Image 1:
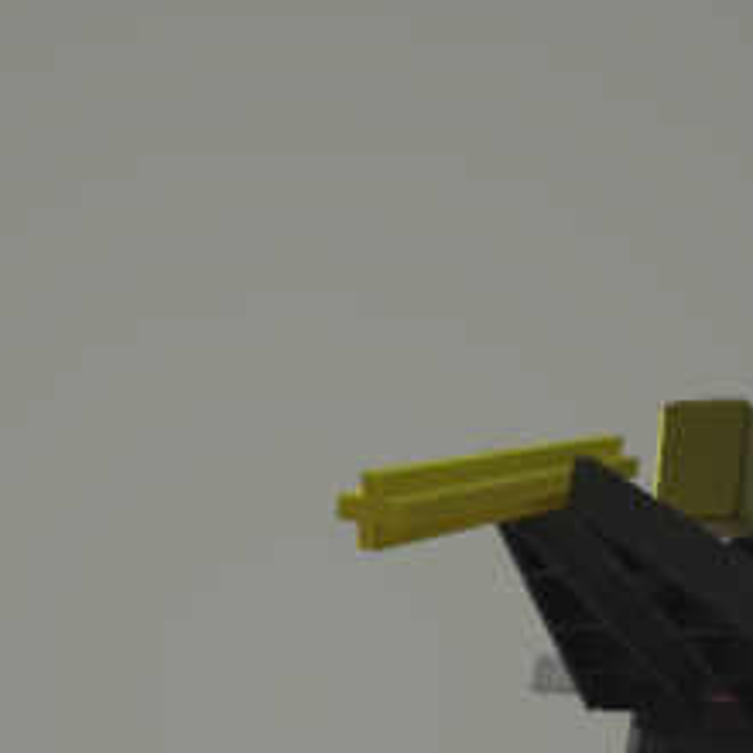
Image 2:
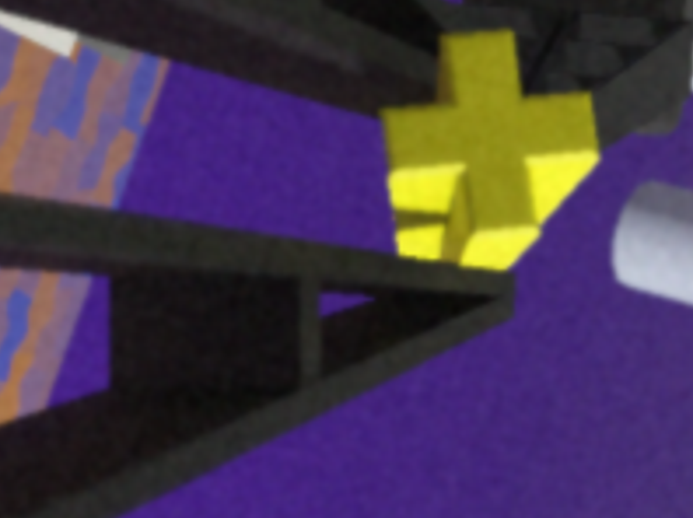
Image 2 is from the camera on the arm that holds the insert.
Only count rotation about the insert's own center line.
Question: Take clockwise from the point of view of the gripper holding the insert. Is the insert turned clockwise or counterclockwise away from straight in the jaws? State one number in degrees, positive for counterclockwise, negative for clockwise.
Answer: 8

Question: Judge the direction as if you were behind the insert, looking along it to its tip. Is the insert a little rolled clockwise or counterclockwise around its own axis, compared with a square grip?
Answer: counterclockwise

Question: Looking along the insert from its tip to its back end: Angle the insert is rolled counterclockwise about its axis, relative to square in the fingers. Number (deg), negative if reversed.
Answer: -8

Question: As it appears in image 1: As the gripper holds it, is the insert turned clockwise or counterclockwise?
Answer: clockwise
